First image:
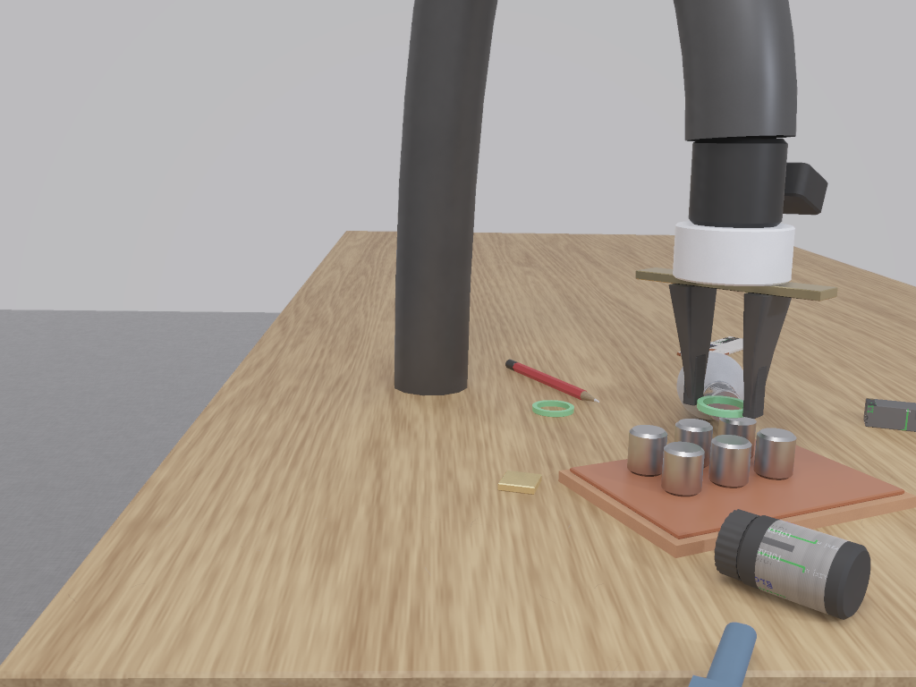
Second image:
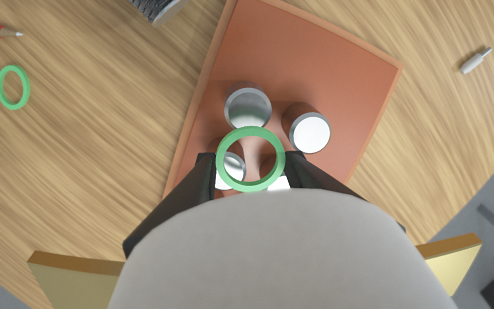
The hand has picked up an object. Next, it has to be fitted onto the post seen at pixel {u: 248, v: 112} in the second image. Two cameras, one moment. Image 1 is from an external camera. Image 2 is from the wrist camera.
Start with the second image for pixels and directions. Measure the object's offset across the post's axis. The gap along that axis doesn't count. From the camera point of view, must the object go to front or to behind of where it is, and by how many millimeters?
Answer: To front, 21 mm
